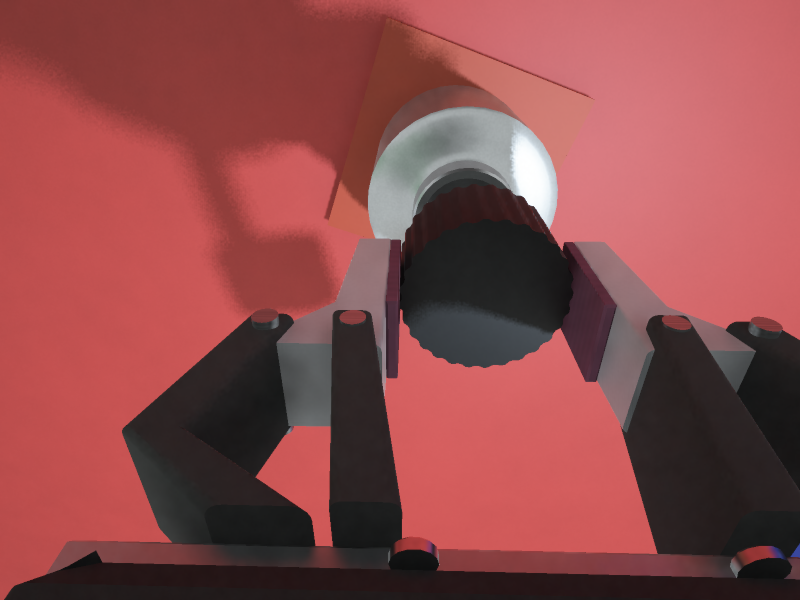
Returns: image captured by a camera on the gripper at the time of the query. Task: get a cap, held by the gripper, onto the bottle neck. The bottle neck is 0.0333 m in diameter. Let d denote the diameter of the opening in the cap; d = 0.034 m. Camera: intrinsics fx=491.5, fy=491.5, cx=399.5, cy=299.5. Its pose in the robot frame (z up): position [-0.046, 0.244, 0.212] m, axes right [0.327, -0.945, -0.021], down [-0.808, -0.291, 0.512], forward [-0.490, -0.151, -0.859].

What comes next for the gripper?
It's lined up and straight, so slide it straight on.
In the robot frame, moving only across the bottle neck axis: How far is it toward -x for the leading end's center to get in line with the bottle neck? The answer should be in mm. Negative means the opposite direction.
-0.1
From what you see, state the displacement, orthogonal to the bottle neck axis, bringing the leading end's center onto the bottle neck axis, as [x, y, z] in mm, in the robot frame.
[0.1, 0.2, 0.0]
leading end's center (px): (474, 255)
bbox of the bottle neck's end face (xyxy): [414, 170, 516, 266]
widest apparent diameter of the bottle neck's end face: 103 px
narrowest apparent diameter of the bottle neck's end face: 94 px
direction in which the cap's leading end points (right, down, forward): [0.02, -0.52, 0.86]
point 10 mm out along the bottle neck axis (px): (468, 233)
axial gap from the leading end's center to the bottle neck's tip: 24.7 mm
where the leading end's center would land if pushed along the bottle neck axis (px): (465, 221)
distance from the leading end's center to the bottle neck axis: 0.2 mm
